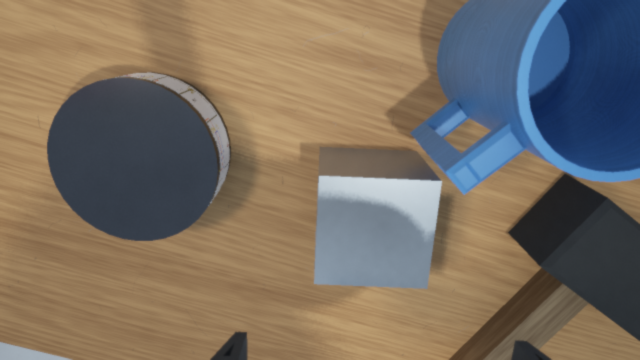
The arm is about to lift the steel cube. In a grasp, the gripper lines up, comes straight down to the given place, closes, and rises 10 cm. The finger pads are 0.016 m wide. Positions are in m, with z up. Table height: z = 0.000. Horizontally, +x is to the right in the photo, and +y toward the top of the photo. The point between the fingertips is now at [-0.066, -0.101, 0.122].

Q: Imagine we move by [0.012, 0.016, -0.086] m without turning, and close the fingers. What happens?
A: It's held firmly, and lifts cleanly.

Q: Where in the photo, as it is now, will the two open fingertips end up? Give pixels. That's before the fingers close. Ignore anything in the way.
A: [295, 213] and [470, 219]

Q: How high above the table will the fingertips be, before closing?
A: 0.036 m

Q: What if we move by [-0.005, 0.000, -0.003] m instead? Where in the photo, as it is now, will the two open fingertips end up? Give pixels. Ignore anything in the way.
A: [234, 345] and [493, 353]

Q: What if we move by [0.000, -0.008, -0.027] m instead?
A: [258, 324] and [482, 331]

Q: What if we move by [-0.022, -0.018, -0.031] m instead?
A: [210, 338] and [425, 344]

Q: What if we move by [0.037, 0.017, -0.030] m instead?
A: [351, 266] and [580, 273]

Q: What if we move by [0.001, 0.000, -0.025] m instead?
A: [260, 308] and [488, 315]

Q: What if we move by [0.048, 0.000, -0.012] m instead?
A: [383, 329] and [627, 337]
